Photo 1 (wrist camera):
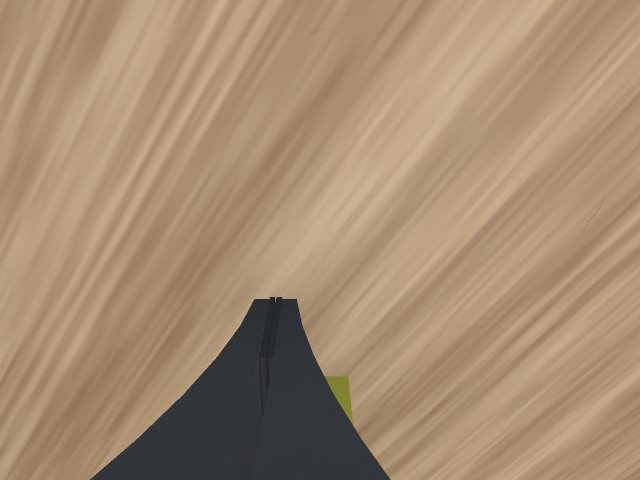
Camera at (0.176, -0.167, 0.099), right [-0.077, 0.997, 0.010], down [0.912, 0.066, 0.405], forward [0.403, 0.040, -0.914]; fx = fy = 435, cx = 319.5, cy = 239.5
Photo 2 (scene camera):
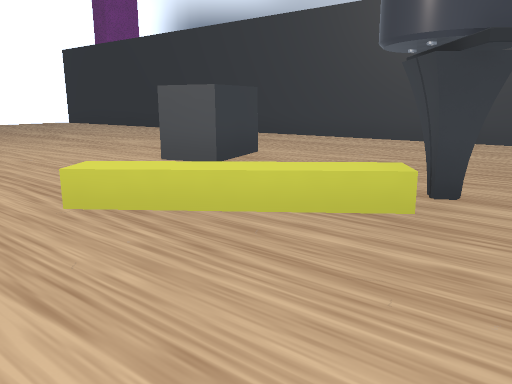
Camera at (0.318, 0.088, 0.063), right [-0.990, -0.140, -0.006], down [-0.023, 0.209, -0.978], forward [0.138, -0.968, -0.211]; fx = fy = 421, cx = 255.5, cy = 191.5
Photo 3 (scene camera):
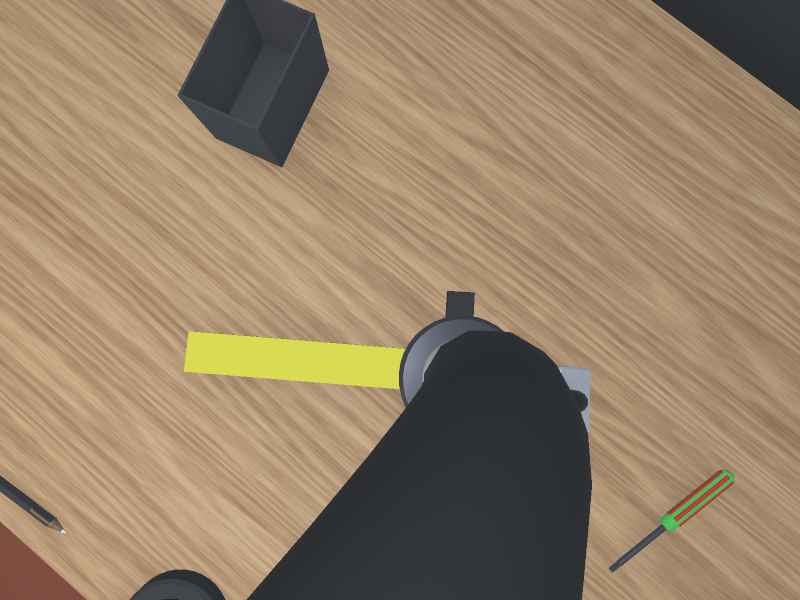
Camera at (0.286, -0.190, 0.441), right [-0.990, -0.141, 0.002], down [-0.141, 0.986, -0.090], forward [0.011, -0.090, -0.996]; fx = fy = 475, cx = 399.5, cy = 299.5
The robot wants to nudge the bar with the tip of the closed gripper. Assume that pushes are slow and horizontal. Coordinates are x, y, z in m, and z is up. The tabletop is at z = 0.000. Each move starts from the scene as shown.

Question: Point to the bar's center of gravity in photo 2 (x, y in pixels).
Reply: (236, 185)

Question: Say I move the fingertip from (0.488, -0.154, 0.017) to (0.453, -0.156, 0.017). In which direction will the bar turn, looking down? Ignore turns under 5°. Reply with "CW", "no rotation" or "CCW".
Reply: no rotation

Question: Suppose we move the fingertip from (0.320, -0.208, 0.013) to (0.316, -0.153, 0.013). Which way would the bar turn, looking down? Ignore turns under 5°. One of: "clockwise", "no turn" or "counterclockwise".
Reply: clockwise

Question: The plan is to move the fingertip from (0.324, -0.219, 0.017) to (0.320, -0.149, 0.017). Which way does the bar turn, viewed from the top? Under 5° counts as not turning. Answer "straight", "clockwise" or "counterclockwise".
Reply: clockwise

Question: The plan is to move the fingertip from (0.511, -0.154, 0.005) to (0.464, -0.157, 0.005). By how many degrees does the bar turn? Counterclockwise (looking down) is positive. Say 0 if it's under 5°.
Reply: 0

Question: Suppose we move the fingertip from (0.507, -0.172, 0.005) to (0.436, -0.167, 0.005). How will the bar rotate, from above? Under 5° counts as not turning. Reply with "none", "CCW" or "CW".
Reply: none

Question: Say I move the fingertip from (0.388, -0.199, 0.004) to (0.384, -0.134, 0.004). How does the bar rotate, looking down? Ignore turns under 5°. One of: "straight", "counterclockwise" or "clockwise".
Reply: counterclockwise

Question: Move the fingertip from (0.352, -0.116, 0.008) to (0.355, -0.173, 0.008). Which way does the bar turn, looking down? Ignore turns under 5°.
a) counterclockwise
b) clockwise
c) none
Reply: a

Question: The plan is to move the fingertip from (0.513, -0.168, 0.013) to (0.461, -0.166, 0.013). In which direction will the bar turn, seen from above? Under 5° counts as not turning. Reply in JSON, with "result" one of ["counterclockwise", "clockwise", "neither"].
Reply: {"result": "neither"}
